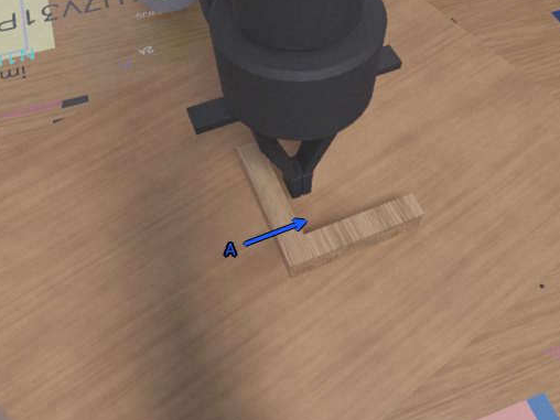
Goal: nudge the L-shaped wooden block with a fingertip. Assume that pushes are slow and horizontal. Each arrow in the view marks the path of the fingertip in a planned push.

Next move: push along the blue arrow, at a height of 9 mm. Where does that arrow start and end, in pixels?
From (245, 243) to (304, 221)

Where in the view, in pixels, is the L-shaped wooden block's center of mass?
(312, 217)

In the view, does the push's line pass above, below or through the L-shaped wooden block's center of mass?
Through it

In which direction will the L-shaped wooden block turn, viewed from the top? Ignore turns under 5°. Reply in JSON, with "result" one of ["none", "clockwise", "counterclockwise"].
{"result": "none"}
